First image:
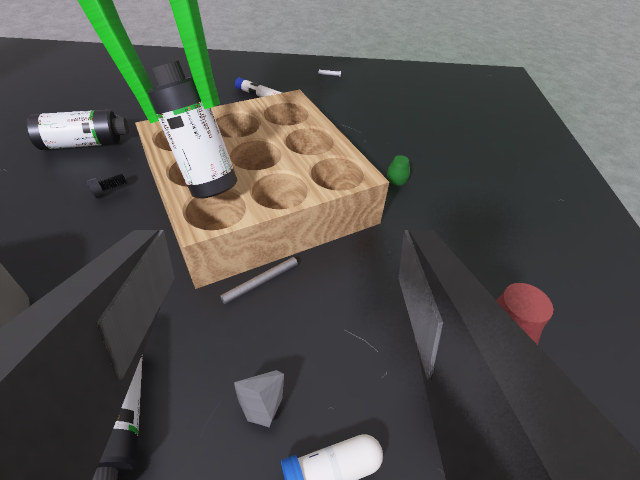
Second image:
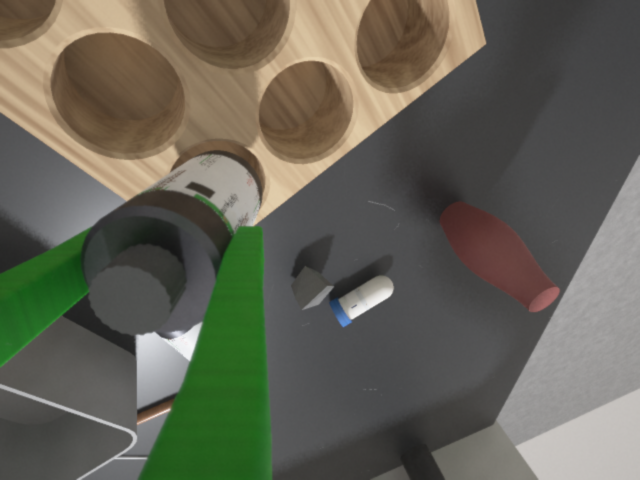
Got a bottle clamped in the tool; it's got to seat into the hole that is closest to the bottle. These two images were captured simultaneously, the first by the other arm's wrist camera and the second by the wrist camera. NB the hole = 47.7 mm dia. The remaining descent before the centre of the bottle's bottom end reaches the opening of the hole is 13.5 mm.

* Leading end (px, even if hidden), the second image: (221, 190)
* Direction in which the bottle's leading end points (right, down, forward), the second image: [0.00, -0.38, 0.92]
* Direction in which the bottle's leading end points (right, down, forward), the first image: [0.25, 0.86, 0.44]
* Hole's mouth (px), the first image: (215, 207)

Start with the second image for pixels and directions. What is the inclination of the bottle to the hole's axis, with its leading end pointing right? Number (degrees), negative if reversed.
17
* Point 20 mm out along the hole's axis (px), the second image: (226, 210)
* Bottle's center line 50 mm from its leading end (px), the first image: (190, 127)

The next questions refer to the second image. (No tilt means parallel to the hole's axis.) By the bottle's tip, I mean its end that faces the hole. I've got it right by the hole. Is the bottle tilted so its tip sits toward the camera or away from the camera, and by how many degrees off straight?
Tip away from the camera, 20°
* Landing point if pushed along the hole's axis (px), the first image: (217, 202)

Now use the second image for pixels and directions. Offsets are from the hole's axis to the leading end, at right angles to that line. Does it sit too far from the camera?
No.

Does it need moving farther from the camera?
Yes.
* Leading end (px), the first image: (215, 189)
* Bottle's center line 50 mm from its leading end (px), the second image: (188, 231)
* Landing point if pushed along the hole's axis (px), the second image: (217, 176)
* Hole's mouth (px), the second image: (219, 187)

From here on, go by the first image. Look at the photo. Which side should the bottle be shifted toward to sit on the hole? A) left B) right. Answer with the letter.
A
